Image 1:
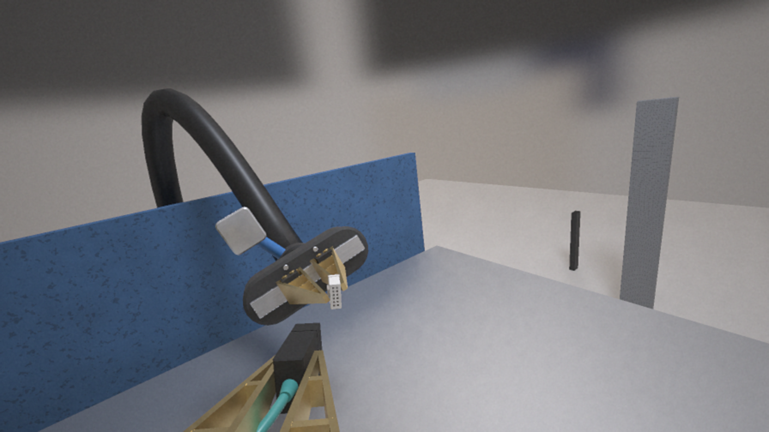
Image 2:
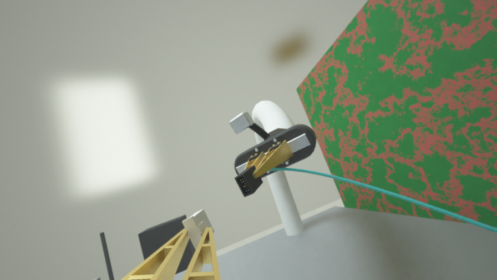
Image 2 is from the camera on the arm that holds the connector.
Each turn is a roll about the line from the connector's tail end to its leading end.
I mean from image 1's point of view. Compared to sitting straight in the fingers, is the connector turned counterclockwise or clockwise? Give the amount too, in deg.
clockwise, 26°
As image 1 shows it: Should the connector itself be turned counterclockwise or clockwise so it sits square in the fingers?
counterclockwise
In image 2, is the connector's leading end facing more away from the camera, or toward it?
away
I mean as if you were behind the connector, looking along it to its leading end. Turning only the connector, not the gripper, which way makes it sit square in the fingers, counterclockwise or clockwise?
clockwise
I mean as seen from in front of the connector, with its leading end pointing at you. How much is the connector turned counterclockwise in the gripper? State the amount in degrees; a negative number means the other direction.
-26
